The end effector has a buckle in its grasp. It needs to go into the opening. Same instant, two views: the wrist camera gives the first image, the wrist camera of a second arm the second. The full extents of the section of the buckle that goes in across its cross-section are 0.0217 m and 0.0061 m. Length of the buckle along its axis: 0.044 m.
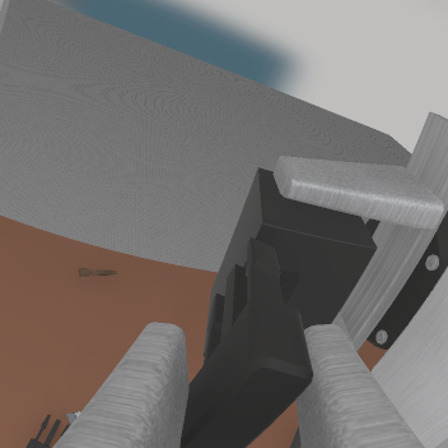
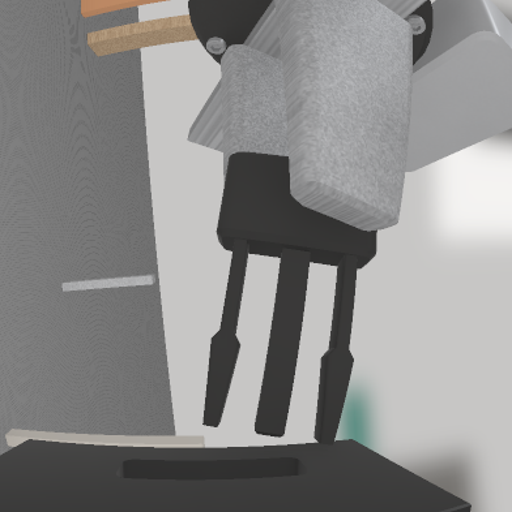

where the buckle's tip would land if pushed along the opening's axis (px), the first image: [243, 269]
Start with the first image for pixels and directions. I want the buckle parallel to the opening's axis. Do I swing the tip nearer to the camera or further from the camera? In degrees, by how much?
11 deg nearer
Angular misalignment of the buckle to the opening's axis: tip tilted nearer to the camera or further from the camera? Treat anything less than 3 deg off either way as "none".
further
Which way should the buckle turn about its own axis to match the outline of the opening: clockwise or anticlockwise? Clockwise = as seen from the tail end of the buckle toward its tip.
anticlockwise
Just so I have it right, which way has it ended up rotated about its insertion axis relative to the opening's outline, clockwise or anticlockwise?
Clockwise
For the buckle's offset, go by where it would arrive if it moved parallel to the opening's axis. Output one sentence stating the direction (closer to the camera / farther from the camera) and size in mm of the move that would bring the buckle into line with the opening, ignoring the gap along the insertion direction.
Move it 12 mm farther from the camera.
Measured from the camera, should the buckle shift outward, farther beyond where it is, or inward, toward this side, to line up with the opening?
Outward
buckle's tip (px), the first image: [242, 274]
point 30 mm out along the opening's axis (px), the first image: [278, 400]
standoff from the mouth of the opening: 2 mm
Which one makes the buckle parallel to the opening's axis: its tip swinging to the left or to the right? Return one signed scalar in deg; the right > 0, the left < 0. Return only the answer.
1
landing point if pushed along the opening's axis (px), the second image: [267, 445]
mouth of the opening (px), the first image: [271, 303]
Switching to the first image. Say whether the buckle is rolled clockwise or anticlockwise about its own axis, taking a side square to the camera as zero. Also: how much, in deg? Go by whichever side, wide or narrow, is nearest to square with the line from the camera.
27 deg clockwise
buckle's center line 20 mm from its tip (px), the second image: [288, 305]
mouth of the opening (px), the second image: [212, 469]
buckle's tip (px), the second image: [267, 433]
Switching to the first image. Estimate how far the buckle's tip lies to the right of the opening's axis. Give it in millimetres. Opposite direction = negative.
-7
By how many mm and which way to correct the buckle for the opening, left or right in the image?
7 mm right
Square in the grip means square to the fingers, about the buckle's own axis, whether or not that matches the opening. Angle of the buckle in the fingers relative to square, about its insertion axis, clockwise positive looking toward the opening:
+27°
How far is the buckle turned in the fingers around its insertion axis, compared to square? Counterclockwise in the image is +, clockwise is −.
-27°
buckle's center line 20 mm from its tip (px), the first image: [241, 324]
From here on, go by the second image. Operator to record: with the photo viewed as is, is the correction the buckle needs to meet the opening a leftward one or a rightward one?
Leftward
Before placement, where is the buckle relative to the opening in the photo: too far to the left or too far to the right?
It's too far to the right.
